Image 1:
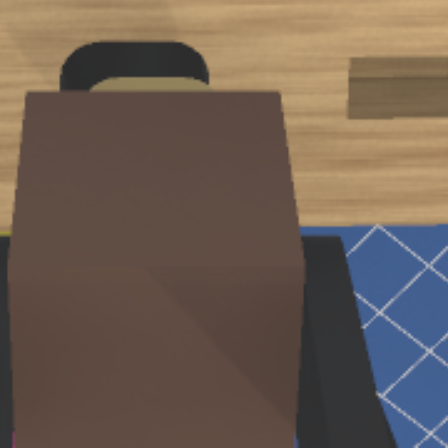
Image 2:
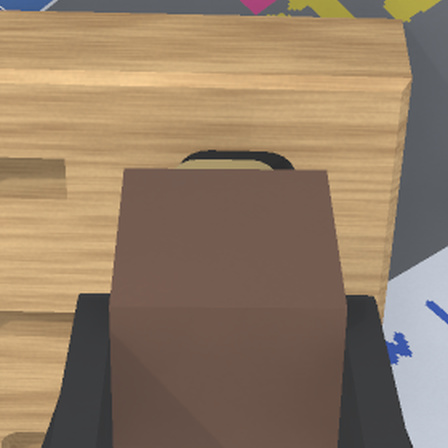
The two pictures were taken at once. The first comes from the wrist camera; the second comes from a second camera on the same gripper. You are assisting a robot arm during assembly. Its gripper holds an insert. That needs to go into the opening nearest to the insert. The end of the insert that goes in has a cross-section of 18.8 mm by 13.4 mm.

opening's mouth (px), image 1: (134, 91)
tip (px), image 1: (151, 118)
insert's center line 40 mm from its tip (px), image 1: (155, 335)
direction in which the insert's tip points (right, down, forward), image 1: [0.00, -0.43, 0.90]
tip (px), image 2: (223, 192)
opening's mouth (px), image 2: (236, 183)
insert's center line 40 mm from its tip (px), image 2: (226, 363)
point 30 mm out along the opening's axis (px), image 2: (234, 321)
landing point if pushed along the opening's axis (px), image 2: (223, 174)
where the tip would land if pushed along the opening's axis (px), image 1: (150, 103)
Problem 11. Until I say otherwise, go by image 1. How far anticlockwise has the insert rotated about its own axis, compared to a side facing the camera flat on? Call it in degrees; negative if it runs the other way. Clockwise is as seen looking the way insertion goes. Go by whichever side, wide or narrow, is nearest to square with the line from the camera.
-1
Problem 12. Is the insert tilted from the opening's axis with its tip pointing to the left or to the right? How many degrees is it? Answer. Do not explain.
right, 2°
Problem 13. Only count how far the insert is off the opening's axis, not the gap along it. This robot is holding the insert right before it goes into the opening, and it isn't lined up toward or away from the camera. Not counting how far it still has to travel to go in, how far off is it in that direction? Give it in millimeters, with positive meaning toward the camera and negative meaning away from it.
-2.0 mm
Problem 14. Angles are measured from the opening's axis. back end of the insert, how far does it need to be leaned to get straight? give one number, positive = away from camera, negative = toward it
-8°
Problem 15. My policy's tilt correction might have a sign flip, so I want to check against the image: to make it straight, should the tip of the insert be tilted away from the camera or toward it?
The tip should be tilted away from the camera.
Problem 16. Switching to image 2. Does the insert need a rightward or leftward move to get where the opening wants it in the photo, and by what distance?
Rightward, 2.1 mm
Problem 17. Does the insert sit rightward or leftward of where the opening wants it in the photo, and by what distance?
Leftward, 2.1 mm
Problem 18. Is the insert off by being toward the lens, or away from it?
Toward the lens, 1.9 mm.
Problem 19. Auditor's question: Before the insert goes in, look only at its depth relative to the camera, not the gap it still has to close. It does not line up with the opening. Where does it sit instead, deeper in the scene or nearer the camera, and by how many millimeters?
Nearer the camera, 1.9 mm
